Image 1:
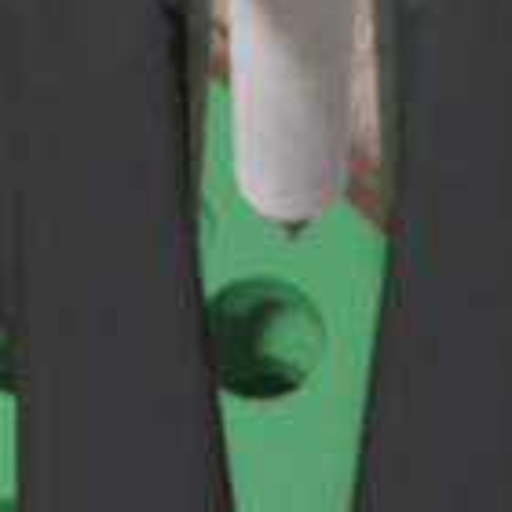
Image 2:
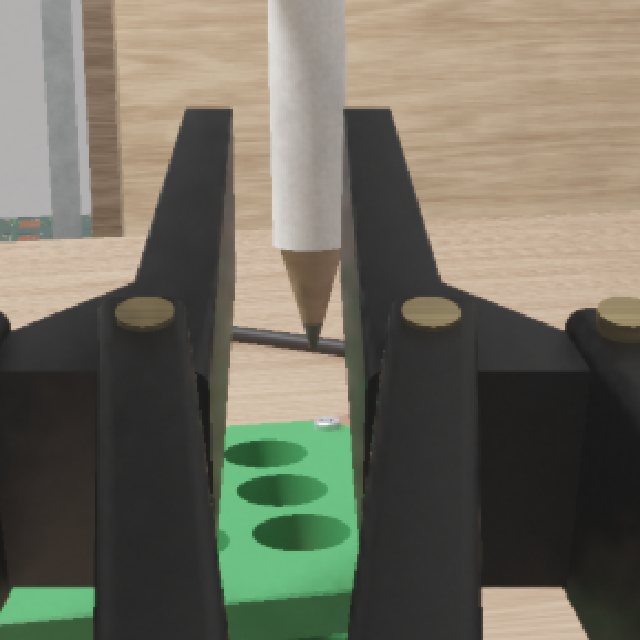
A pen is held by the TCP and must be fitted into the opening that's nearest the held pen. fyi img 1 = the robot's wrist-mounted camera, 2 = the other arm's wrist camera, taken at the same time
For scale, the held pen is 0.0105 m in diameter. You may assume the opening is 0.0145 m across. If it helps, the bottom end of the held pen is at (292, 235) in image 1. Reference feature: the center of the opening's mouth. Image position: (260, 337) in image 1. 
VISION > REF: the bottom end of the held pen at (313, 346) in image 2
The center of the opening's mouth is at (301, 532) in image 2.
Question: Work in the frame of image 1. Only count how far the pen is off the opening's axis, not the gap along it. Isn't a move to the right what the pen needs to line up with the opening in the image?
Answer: No
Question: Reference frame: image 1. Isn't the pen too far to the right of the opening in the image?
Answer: Yes
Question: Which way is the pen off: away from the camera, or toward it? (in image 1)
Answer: toward
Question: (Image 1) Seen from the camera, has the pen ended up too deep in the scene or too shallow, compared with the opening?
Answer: Too shallow
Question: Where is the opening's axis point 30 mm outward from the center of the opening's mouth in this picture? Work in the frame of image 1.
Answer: (256, 218)
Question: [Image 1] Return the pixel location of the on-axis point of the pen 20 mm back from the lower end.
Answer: (292, 142)
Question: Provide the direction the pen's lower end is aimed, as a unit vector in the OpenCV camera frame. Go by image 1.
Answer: [0.00, 0.59, 0.81]
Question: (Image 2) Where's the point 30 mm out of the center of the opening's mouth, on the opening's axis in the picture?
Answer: (297, 332)
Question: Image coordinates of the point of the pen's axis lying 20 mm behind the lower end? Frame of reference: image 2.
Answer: (310, 206)
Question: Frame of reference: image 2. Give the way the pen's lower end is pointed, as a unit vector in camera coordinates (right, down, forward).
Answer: [0.02, 0.98, 0.18]
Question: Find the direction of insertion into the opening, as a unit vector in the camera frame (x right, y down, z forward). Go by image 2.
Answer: [0.02, 0.98, 0.18]
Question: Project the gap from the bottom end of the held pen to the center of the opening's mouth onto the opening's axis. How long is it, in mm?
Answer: 29 mm
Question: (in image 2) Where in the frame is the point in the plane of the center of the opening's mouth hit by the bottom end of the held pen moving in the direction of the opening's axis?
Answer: (317, 539)
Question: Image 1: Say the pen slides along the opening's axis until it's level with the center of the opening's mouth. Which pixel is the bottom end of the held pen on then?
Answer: (292, 347)
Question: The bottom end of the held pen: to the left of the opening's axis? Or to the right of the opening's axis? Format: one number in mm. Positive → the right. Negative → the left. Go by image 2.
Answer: 2
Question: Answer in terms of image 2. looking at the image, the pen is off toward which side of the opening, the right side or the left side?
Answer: the right side
